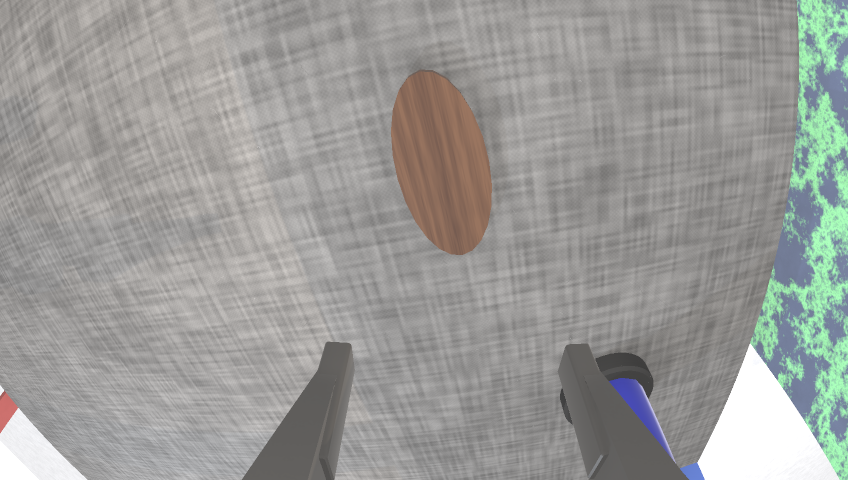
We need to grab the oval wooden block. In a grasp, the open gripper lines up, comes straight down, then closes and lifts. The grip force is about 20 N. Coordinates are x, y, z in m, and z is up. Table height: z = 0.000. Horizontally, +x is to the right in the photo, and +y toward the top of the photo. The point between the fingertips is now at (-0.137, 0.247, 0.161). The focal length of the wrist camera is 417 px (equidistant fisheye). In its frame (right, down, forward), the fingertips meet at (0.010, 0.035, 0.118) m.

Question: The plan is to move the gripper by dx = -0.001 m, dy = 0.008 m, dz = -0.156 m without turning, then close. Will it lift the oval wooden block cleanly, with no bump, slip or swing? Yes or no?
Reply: Yes

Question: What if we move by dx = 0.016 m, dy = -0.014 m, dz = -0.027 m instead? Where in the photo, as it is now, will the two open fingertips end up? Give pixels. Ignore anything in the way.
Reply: (412, 334) and (576, 333)

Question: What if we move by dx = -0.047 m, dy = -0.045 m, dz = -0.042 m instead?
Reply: (276, 356) and (411, 364)

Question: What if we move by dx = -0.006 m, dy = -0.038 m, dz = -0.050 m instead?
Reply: (365, 338) and (505, 341)

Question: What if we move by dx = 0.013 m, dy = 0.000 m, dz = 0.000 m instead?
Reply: (397, 358) and (599, 356)

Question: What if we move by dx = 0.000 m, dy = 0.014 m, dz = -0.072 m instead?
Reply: (377, 210) and (523, 213)

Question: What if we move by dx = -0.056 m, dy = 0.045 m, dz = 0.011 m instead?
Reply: (124, 237) and (354, 243)

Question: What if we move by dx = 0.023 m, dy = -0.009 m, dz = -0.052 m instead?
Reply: (431, 282) and (578, 283)

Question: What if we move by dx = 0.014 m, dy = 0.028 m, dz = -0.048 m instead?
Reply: (407, 201) and (576, 206)
